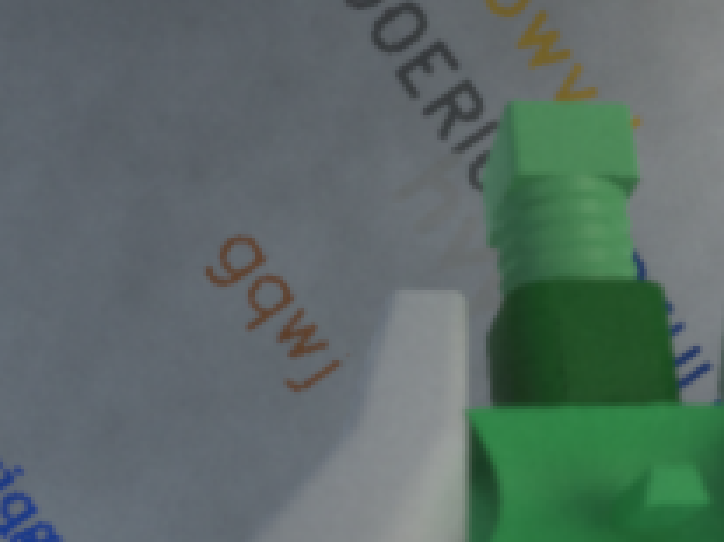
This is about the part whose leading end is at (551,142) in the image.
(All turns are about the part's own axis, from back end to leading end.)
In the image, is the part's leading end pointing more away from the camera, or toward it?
Away
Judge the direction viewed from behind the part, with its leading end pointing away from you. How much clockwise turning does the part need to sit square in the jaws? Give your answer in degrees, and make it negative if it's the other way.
-9
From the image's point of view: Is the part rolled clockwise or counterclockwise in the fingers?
Clockwise
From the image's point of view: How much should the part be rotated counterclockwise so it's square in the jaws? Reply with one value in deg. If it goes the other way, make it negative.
9
